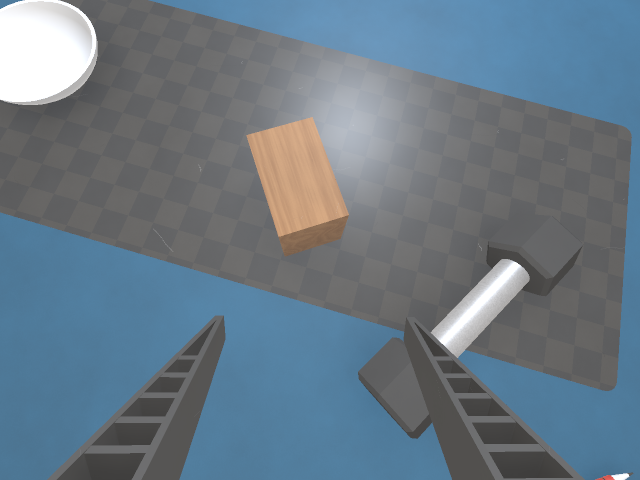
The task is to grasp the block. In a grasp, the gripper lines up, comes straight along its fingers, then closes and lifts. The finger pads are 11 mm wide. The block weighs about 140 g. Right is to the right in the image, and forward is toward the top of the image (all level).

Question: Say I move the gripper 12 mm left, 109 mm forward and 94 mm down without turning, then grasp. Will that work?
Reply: Yes.

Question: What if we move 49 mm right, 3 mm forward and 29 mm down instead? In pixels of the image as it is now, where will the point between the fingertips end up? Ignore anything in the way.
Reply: (411, 322)

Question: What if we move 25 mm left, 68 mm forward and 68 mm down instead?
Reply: (275, 221)

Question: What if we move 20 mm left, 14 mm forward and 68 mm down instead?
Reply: (281, 305)

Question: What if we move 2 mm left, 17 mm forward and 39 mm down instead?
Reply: (310, 295)

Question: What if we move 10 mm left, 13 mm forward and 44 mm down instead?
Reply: (296, 304)

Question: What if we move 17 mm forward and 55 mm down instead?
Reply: (313, 298)

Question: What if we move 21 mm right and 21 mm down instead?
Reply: (359, 328)

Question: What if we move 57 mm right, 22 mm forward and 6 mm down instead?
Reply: (441, 277)
